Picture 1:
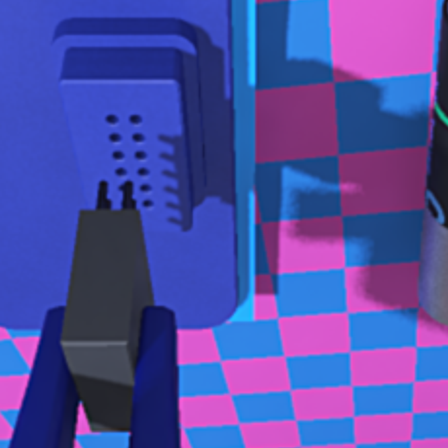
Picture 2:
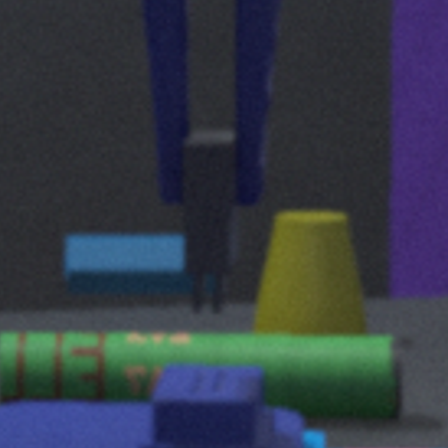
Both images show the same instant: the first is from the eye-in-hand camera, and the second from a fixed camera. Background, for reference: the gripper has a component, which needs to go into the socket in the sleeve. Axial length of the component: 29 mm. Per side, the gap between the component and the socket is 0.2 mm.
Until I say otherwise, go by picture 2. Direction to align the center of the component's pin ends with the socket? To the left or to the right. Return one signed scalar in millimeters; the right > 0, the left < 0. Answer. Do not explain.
0.0
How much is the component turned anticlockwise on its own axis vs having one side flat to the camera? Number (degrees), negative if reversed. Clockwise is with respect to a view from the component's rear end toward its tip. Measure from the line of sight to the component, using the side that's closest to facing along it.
-3.1
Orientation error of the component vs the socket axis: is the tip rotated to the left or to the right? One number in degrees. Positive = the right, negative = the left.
-0.4
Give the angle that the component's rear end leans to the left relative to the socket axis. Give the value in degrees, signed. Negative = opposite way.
-0.4
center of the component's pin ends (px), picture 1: [124, 227]
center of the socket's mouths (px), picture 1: [131, 164]
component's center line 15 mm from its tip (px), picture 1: [116, 308]
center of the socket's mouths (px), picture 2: [209, 381]
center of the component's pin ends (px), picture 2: [209, 305]
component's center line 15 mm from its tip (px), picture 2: [210, 217]
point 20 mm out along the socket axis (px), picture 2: [209, 265]
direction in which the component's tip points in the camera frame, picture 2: [-0.01, 1.00, 0.06]
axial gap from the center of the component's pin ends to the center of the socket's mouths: 13.2 mm
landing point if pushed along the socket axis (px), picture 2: [209, 381]
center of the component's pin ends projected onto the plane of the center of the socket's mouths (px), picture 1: [131, 164]
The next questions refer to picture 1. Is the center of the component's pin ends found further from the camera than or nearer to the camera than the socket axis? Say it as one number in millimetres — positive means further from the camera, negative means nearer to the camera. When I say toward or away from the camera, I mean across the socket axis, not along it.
-0.1
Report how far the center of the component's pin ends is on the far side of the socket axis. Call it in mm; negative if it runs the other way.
-0.1
